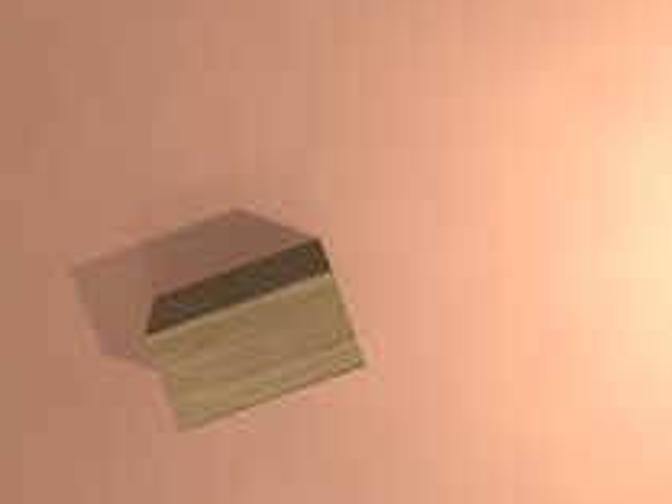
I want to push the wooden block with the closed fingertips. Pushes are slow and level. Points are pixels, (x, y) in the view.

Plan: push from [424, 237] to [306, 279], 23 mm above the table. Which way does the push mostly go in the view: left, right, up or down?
left

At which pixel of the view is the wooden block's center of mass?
[253, 329]

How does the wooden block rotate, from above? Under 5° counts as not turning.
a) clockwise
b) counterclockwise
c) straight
b
